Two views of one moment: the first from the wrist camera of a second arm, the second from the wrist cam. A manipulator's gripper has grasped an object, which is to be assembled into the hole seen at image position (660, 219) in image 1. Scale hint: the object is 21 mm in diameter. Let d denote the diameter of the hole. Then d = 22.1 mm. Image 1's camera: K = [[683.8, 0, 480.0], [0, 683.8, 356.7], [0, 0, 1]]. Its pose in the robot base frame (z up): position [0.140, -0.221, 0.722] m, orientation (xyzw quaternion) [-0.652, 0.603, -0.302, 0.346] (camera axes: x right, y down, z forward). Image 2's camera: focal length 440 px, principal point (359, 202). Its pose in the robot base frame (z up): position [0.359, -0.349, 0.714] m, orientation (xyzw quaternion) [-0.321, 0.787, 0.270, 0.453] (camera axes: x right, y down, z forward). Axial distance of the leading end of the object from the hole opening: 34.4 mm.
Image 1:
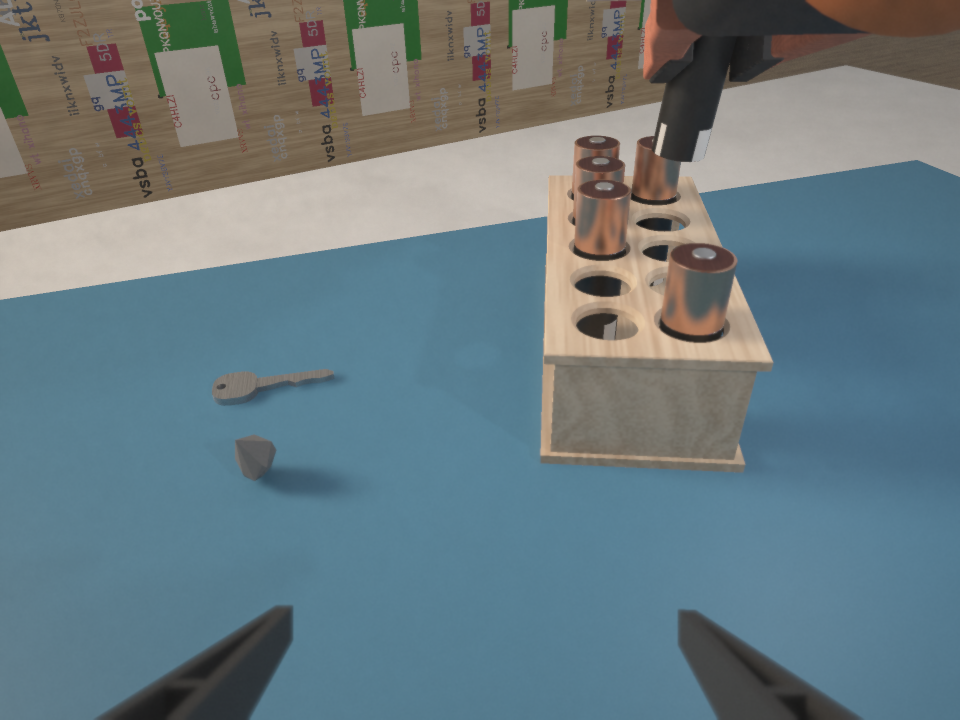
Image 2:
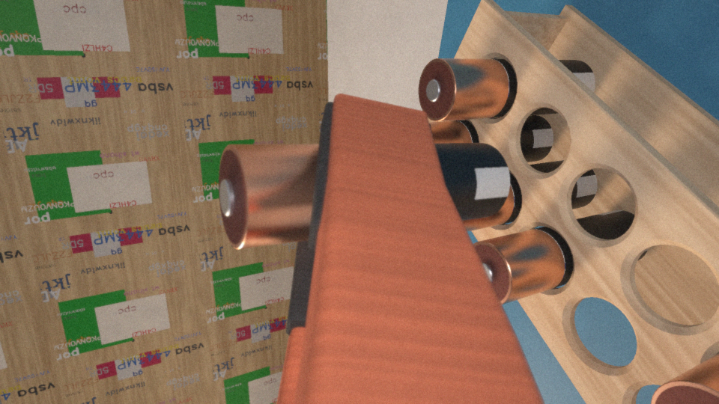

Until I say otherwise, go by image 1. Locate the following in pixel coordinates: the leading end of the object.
(677, 153)
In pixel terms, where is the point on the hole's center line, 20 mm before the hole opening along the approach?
(666, 176)
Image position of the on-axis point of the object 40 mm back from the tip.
(703, 46)
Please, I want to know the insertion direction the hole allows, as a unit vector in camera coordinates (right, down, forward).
[0.02, 0.82, 0.58]
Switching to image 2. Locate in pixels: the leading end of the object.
(480, 180)
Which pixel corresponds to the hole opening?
(537, 141)
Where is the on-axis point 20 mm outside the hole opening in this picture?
(492, 145)
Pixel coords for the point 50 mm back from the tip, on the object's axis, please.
(320, 191)
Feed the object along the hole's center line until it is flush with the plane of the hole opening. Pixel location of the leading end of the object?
(563, 168)
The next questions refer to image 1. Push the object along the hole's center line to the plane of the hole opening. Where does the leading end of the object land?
(666, 232)
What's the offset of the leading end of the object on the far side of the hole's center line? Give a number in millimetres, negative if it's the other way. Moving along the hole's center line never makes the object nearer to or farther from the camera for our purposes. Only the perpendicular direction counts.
-13
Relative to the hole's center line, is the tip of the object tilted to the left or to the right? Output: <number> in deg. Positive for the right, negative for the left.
-5
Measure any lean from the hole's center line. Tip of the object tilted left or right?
Left
